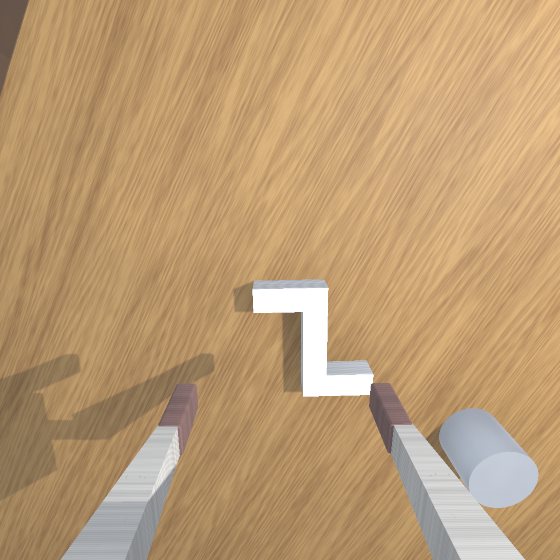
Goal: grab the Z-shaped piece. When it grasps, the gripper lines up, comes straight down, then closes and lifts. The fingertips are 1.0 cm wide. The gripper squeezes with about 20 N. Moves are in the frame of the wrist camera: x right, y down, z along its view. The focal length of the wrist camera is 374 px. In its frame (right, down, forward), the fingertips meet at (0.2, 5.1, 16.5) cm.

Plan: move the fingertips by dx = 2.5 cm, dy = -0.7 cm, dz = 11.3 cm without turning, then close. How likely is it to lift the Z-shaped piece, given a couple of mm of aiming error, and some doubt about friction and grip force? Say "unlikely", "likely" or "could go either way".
could go either way
